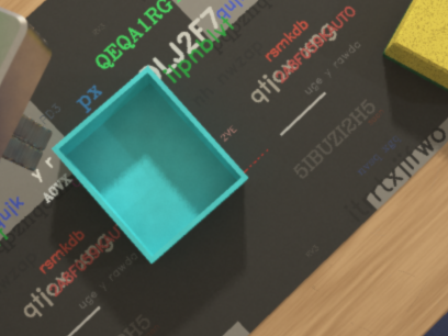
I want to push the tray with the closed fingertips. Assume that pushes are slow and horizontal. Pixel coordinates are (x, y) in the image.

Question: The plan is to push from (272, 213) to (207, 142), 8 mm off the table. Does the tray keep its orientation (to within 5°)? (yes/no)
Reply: no
